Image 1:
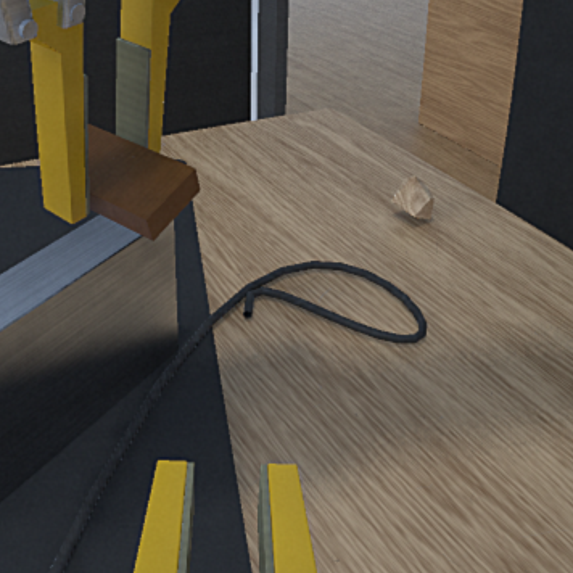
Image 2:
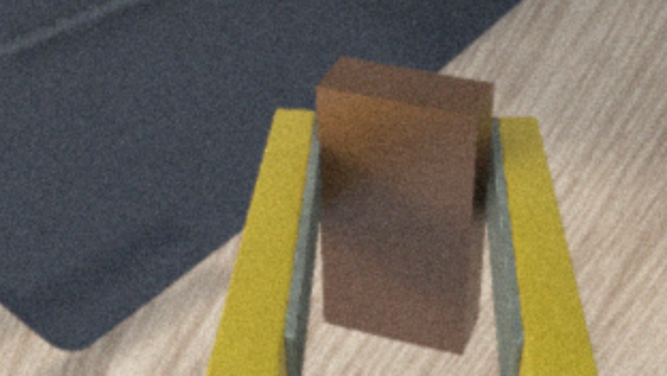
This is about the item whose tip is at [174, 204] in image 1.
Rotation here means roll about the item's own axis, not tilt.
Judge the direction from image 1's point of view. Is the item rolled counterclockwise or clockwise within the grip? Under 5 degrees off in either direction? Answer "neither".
Counterclockwise
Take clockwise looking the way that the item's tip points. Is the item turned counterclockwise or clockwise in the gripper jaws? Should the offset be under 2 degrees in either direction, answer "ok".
Clockwise
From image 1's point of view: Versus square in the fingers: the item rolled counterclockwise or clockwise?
Counterclockwise
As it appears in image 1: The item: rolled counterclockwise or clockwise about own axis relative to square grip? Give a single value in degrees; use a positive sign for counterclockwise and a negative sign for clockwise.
18
